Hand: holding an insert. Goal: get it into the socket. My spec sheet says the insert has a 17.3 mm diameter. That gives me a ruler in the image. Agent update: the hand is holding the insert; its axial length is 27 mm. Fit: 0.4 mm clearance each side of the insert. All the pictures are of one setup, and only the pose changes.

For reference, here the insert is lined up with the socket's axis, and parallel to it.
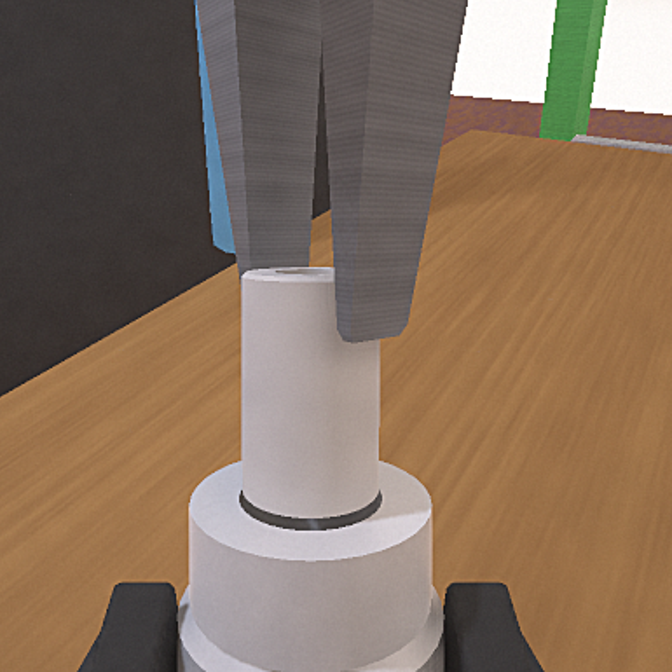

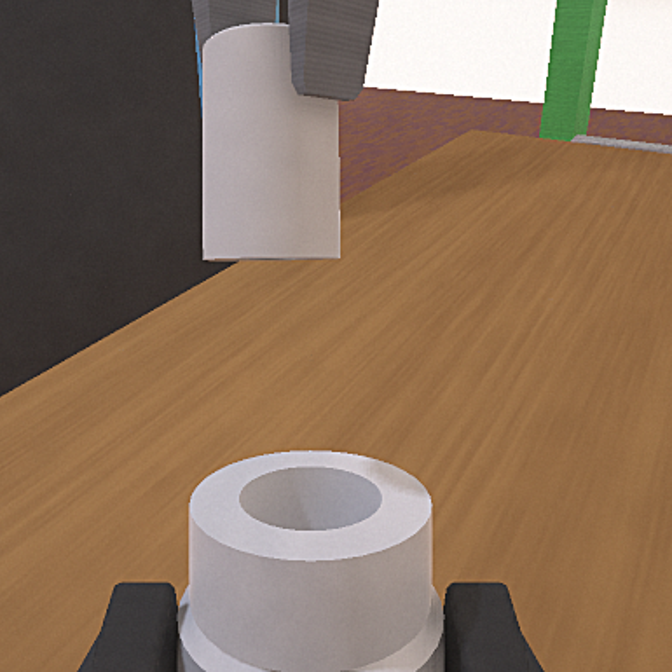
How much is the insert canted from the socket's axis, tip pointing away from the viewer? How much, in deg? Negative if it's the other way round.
-5
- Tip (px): (272, 259)
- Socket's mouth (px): (310, 494)
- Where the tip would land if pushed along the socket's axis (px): (272, 494)

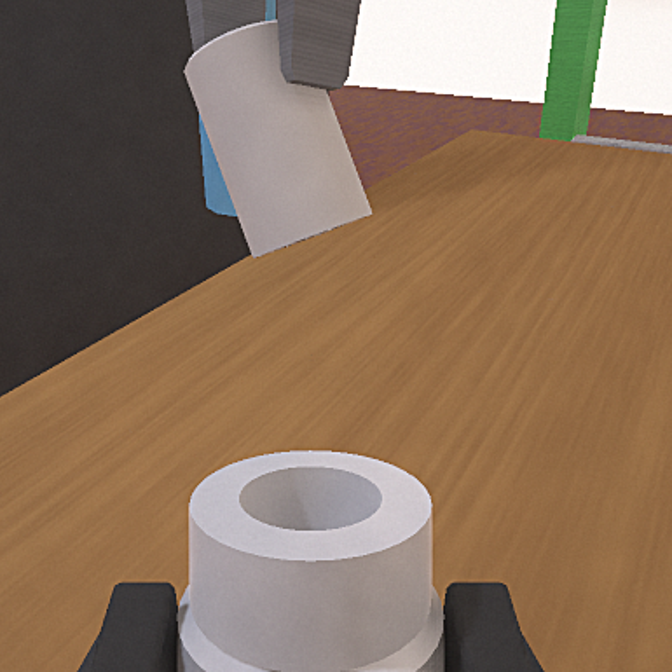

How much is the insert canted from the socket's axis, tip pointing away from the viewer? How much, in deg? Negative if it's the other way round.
-2
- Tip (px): (312, 236)
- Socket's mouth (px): (310, 494)
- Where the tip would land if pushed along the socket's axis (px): (312, 475)

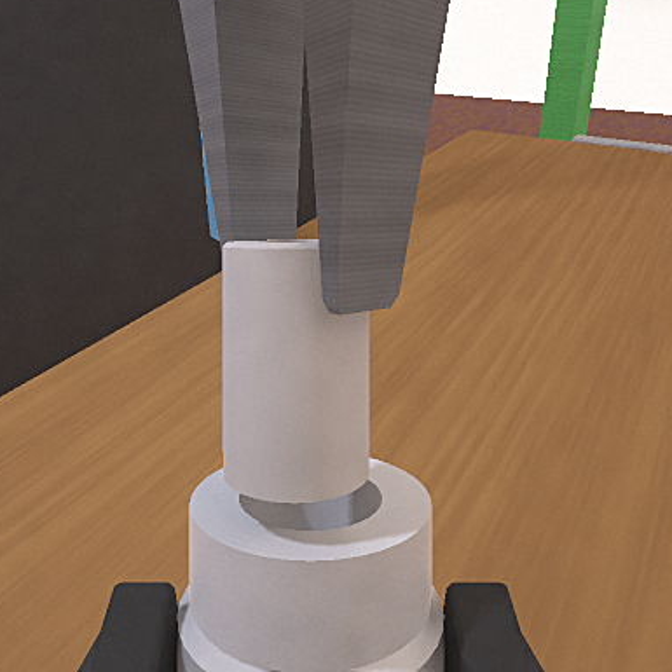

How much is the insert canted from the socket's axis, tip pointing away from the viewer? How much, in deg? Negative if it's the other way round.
0
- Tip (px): (296, 469)
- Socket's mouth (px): (310, 494)
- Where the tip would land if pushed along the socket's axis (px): (296, 512)

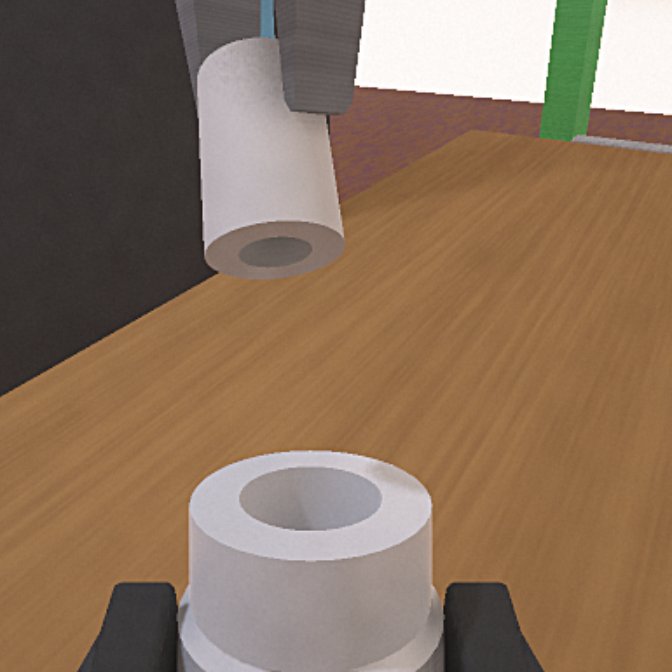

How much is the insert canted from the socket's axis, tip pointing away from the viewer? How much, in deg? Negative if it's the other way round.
-26
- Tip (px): (275, 252)
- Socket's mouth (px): (310, 494)
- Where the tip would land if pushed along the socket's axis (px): (275, 501)

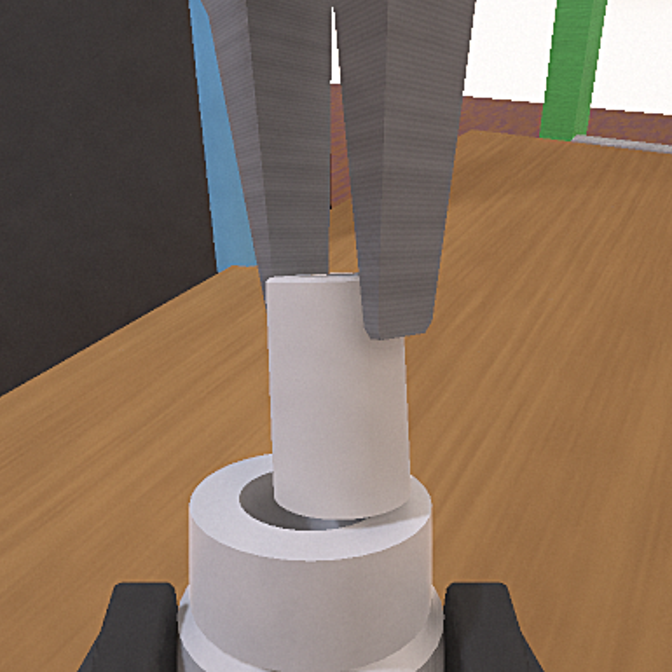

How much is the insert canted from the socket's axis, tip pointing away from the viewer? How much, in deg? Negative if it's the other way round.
-3
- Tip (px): (342, 490)
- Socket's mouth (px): (310, 494)
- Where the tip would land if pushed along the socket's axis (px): (342, 495)

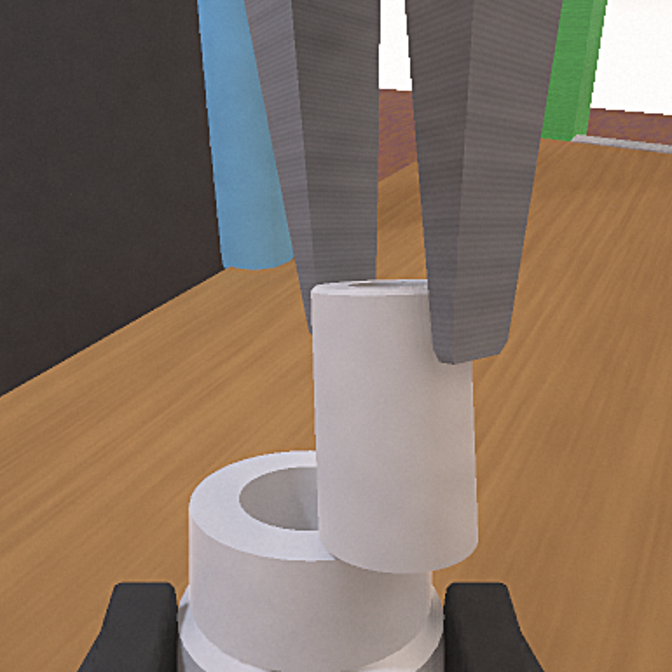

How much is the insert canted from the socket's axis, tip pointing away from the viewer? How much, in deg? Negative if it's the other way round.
-2
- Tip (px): (397, 530)
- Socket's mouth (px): (310, 494)
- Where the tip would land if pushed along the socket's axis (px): (397, 535)

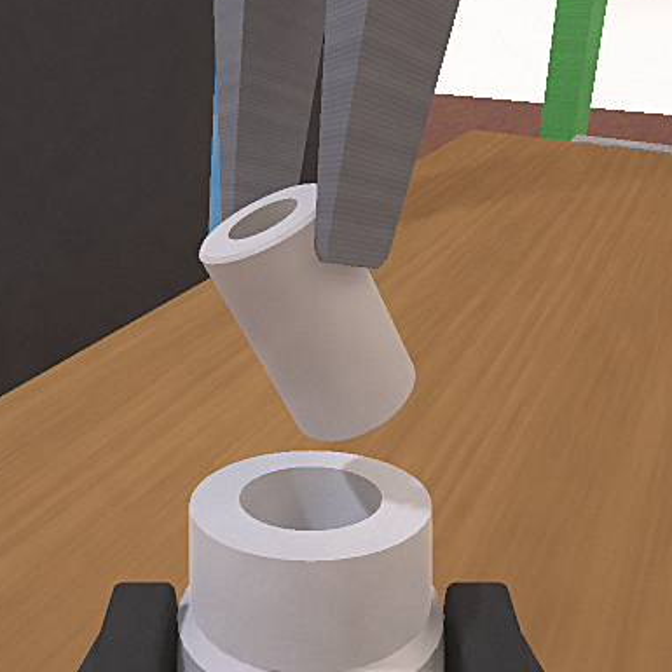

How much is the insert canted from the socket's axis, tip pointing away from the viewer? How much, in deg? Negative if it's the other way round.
23
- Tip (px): (353, 391)
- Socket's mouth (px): (310, 494)
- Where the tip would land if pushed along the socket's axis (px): (353, 481)
